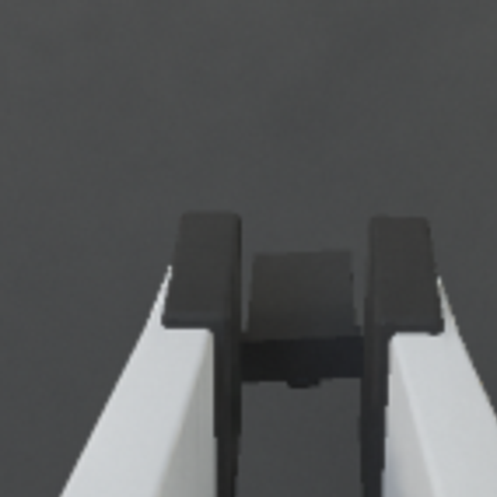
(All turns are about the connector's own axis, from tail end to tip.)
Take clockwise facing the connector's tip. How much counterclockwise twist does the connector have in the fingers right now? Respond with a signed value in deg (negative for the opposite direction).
-5
